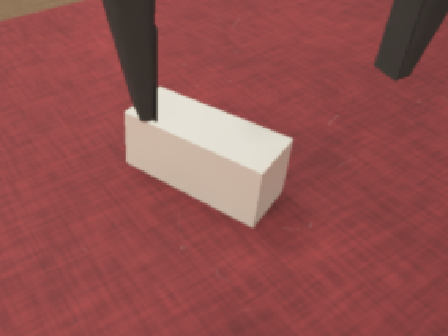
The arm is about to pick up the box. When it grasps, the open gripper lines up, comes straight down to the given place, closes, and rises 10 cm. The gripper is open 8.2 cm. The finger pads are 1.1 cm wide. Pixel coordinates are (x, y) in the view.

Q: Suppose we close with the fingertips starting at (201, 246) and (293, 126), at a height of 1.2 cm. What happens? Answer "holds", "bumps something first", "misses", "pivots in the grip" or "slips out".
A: holds
